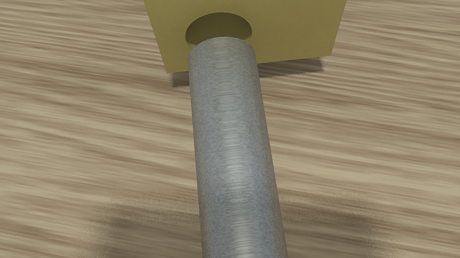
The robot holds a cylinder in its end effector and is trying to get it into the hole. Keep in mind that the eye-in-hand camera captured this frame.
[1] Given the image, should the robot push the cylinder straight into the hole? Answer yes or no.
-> Yes. It's lined up and straight, so slide it straight in.

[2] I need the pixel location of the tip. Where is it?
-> (221, 55)

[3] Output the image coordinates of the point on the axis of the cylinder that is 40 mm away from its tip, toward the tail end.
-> (241, 225)

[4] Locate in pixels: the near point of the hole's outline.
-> (216, 12)

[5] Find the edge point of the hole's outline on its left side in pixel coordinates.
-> (185, 39)

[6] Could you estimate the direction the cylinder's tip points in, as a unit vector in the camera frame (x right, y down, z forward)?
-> [-0.12, -0.90, 0.43]

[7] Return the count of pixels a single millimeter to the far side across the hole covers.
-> 2.7

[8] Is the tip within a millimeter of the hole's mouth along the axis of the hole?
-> No

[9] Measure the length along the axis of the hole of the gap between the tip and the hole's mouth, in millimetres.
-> 6 mm

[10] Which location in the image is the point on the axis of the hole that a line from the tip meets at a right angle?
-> (221, 55)

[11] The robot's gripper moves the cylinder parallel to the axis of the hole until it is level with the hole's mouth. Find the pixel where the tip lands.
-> (219, 35)

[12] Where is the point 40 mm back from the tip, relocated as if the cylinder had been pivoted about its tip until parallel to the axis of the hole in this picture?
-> (241, 225)
